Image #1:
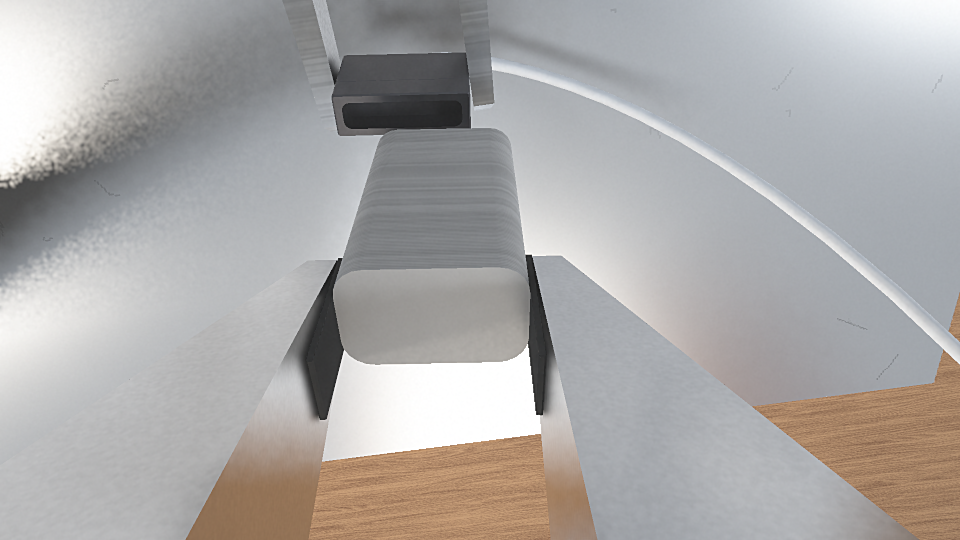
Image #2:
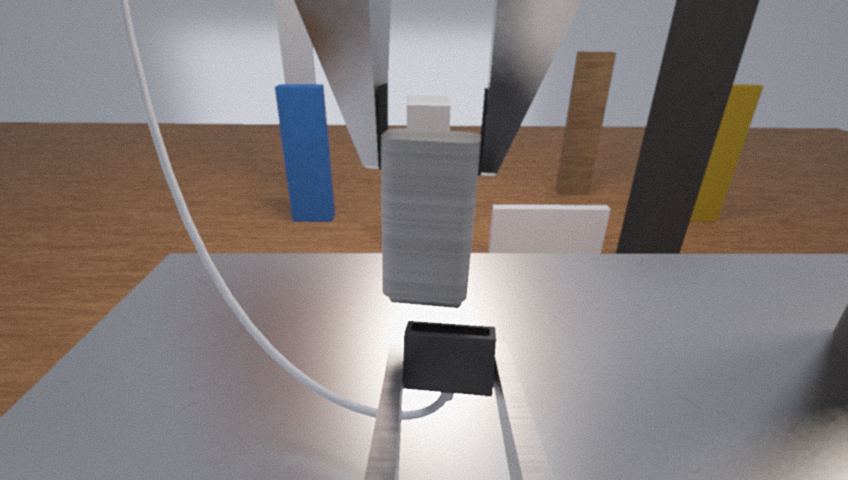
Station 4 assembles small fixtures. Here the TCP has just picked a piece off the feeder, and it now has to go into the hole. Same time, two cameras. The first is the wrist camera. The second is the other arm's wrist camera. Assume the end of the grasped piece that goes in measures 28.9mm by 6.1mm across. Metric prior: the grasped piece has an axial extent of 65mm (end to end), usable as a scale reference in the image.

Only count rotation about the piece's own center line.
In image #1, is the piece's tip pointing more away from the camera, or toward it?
away
